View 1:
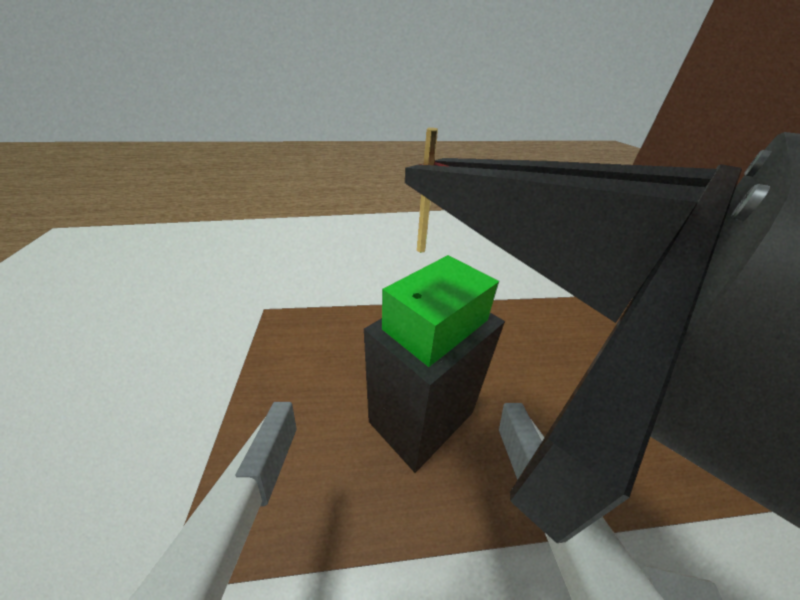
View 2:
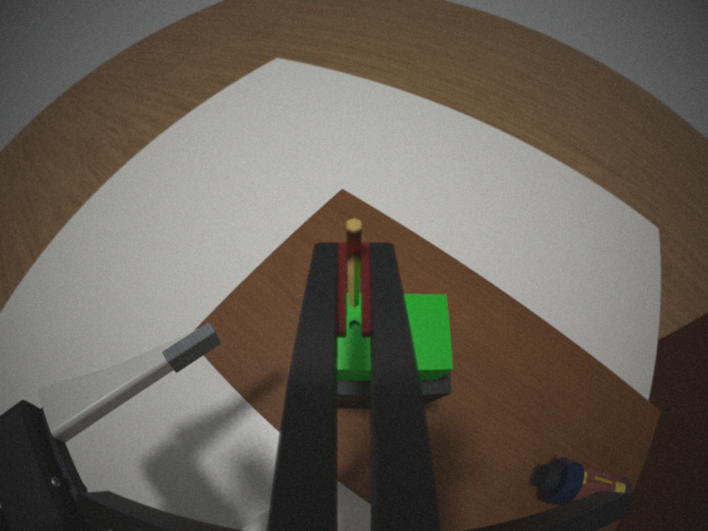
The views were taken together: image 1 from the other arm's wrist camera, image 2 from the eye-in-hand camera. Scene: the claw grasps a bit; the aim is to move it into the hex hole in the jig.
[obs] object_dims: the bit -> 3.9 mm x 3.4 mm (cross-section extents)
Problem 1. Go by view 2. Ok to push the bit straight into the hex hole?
Yes. It's lined up and straight, so slide it straight in.
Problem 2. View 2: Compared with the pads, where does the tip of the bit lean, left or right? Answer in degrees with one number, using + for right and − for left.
0
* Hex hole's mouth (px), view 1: (417, 295)
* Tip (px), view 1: (421, 250)
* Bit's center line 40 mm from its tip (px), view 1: (431, 140)
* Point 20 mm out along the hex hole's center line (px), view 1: (420, 257)
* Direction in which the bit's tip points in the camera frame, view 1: [-0.04, 0.78, 0.63]
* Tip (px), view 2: (353, 302)
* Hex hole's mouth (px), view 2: (354, 325)
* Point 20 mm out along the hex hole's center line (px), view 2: (354, 306)
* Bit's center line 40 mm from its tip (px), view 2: (353, 233)
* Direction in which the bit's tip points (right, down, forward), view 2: [0.00, 0.49, 0.87]
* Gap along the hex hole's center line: 23.1 mm
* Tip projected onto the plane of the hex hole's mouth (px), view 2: (353, 325)
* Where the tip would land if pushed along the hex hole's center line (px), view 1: (416, 296)
